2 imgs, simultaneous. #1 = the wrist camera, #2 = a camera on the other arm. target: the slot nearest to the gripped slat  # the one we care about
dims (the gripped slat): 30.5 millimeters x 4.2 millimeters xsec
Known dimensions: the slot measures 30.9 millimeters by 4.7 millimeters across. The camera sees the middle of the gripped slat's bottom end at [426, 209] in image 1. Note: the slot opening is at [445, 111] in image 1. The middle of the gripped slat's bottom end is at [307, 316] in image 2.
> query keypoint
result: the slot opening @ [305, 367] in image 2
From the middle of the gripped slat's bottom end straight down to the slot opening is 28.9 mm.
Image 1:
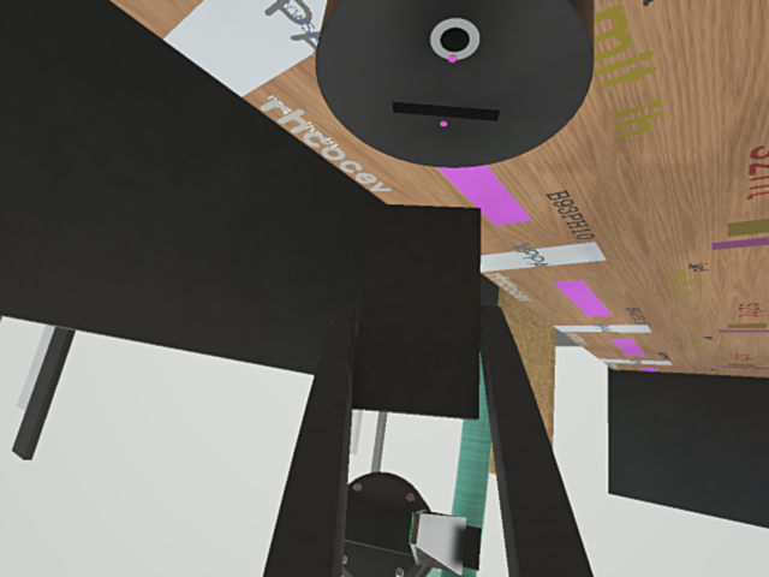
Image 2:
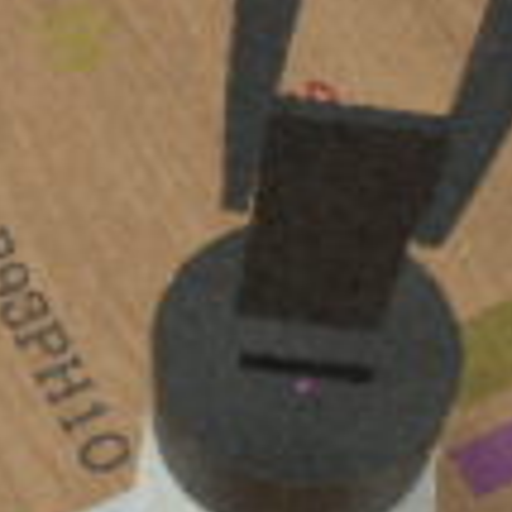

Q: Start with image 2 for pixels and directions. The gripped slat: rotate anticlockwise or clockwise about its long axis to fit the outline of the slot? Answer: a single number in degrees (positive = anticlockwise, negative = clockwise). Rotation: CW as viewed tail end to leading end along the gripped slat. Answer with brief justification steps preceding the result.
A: Across its leading end, its midline runs from [234, 308] to [379, 325]
Matched to the slot, that would run from [234, 306] to [379, 327]
So it's rolled about 2° anticlockwise
So: -2
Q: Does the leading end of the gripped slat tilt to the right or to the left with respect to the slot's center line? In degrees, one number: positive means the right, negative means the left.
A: -3
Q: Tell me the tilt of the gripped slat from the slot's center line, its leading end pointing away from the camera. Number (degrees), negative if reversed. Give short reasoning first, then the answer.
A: Leading end at [307, 316]
50 mm back along its center line: [352, 140]
If it were straight, that would be at [336, 156]
The difference has a component of 19.4 px further from the camera
At about 4.55 px/mm, that's 19.4 / 4.55 = 4.3 mm
Its tail end leans asin(4.3 / 50) = 5° that way, so its leading end points nearer to the camera
So: -5
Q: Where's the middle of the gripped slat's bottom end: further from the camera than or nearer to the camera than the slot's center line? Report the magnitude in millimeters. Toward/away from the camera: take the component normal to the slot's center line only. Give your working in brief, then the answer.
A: Image 2: leading end at [307, 316], slot at [305, 367]
Image 1: leading end at [426, 209], slot at [445, 111]
Let g be the gap along the axis, d the offset away from image 2's camera, and s the offset to the right in image 2
s ≈ -1.8 mm
In image 2 it looks 10.4 mm out along the axis: 0.53 g + 0.85 d = 10.4
In image 1 it looks 25.9 mm out along the axis: 0.78 g - 0.63 d + 0.05 s = 25.9
Solving: g = 28.7 mm, d = -5.7 mm
So: 5.7 mm nearer
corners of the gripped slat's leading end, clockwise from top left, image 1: [372, 203], [481, 207], [479, 215], [373, 210]
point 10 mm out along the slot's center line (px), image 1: [441, 141]
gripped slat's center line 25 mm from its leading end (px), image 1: [420, 290]
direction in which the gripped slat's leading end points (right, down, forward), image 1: [0.09, -0.93, 0.35]
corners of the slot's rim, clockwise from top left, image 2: [239, 351], [373, 367], [371, 384], [237, 368]
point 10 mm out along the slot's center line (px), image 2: [310, 344]
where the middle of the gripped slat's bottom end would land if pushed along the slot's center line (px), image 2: [293, 387]
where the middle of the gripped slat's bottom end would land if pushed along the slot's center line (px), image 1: [436, 123]
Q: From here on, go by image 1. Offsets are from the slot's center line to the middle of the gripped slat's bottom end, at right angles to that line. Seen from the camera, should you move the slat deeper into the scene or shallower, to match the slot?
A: Shallower
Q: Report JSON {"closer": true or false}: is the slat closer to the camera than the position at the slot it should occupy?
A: {"closer": false}
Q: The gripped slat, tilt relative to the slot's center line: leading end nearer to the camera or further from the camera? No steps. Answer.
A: further
